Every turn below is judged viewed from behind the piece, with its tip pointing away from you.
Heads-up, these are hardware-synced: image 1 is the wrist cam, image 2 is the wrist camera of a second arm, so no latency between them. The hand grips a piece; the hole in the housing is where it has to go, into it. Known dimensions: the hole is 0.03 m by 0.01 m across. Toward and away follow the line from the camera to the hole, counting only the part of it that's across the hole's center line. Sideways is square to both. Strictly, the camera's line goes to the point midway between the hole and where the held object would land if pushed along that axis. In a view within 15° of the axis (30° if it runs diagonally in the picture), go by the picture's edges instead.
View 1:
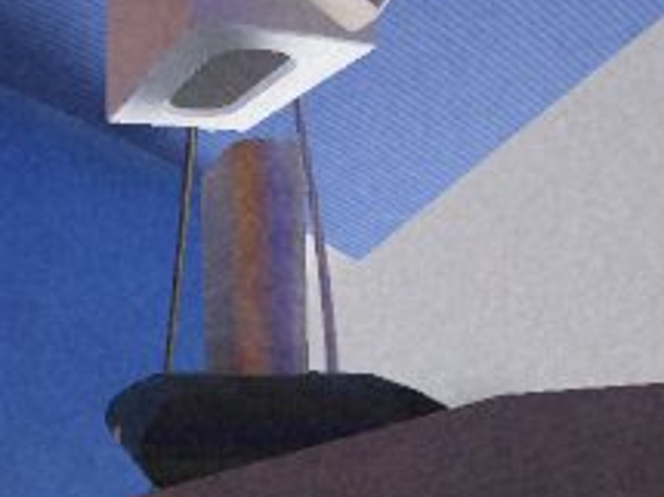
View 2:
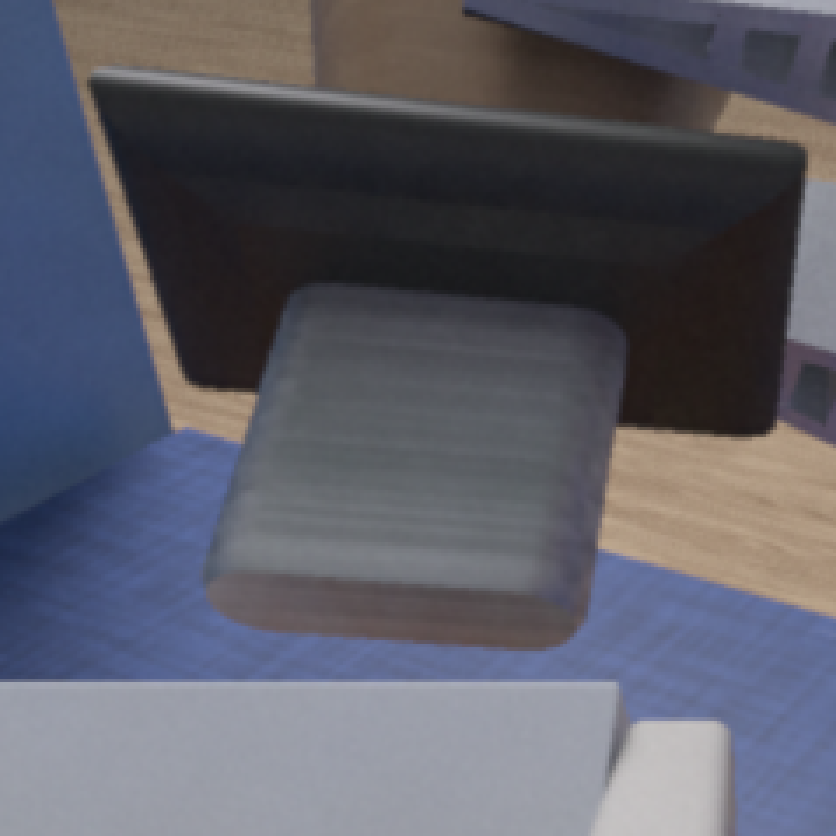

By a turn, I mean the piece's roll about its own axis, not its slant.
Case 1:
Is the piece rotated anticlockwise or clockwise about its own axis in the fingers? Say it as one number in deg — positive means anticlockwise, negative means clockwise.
-8
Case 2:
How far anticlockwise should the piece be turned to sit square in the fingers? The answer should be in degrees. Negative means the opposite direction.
+8
